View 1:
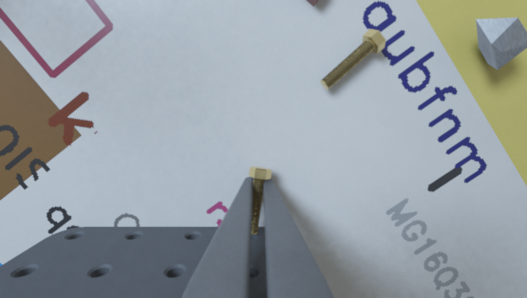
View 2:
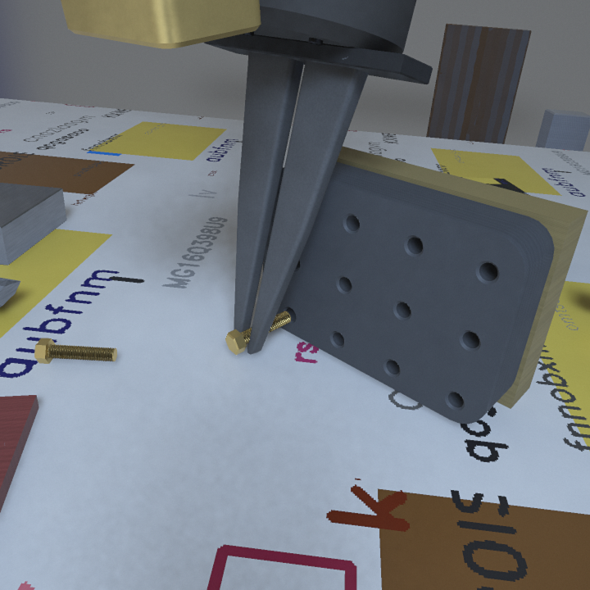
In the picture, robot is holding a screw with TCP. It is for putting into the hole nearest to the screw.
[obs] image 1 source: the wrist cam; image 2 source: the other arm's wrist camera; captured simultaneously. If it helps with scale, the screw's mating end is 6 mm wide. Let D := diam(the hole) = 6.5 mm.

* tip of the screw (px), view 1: (251, 232)
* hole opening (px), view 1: (252, 235)
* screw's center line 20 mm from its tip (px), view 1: (257, 191)
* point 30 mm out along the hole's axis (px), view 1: (251, 176)
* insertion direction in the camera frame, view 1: [0.00, 0.99, 0.16]
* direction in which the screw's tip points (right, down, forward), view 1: [-0.14, 0.99, 0.03]
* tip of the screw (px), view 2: (287, 316)
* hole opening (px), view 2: (289, 315)
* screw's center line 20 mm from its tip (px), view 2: (253, 333)
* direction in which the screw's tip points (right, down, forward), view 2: [0.77, -0.36, 0.53]
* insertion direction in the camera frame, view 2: [0.66, -0.31, 0.68]
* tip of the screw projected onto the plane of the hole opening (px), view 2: (289, 315)
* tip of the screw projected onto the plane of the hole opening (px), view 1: (251, 235)

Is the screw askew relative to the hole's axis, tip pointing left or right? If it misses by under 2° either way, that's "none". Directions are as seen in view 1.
left

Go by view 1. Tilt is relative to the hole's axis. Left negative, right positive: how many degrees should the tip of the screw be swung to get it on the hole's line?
8°

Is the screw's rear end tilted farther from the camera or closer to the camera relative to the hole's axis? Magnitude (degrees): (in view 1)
7° farther

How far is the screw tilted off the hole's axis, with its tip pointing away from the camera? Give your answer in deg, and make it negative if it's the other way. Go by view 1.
-7

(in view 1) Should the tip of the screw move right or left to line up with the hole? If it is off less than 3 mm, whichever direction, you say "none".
none
